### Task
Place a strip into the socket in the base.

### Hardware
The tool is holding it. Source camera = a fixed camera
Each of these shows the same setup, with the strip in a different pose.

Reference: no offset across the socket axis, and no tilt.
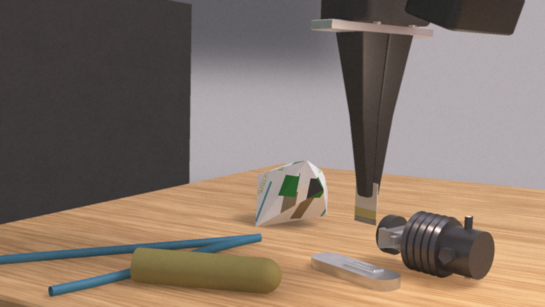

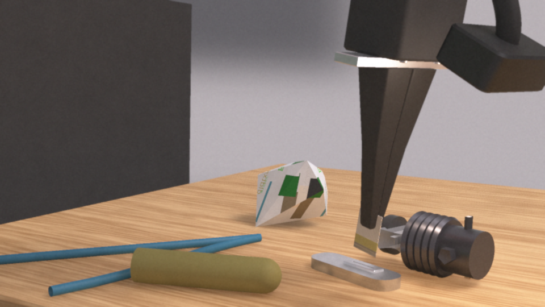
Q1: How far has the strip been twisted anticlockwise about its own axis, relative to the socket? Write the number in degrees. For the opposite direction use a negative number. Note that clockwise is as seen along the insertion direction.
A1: 2.0

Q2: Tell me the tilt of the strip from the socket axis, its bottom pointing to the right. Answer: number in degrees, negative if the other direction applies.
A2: -6.7

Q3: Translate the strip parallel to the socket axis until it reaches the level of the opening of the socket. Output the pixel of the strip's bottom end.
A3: (363, 266)

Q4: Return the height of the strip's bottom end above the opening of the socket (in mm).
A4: 10 mm

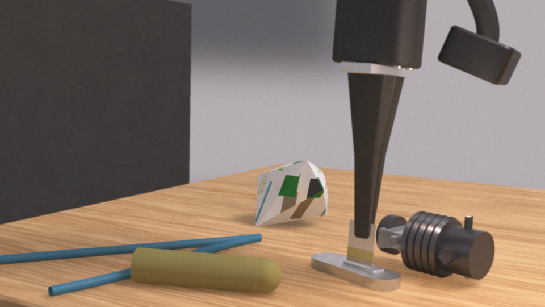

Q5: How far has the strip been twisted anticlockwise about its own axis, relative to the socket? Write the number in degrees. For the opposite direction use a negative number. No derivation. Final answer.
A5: 14.5

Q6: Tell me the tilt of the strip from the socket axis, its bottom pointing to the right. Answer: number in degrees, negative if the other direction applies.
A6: -2.2

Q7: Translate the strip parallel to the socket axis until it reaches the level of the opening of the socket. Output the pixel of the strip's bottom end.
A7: (359, 266)

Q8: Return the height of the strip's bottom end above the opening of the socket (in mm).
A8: 2 mm

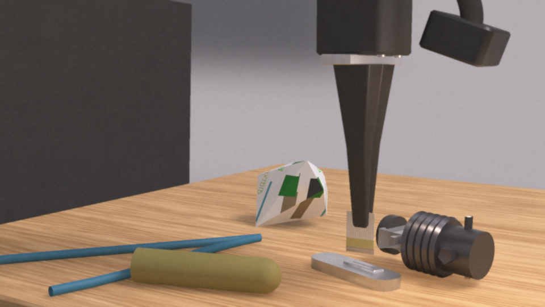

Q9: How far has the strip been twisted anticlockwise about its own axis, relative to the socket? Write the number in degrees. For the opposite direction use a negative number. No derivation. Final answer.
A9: 22.7

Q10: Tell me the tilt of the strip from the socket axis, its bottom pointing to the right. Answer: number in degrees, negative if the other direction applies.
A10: 1.5

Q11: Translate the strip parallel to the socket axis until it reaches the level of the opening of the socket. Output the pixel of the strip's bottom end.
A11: (359, 265)

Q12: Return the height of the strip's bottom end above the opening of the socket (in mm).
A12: 9 mm

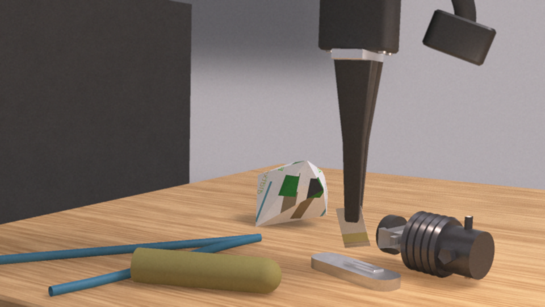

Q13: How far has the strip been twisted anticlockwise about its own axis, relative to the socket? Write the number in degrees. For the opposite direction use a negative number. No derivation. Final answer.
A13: 16.3

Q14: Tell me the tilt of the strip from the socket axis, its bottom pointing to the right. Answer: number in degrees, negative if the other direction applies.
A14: 15.5

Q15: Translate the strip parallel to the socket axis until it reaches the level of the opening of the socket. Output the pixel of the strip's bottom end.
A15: (356, 263)

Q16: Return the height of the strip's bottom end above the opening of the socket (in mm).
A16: 12 mm

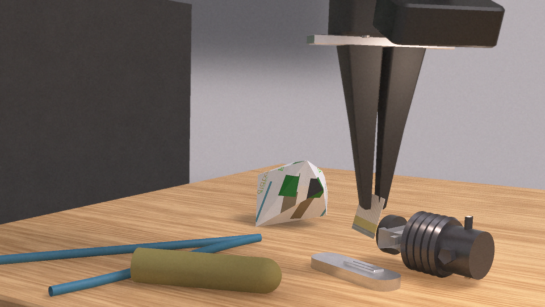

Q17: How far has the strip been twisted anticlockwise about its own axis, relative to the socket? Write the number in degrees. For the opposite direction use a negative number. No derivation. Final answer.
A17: 4.0

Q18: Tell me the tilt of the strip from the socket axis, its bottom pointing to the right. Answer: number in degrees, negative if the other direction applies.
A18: -13.0

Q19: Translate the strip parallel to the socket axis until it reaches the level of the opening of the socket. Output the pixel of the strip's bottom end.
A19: (361, 263)

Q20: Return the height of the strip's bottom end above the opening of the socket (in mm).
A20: 21 mm
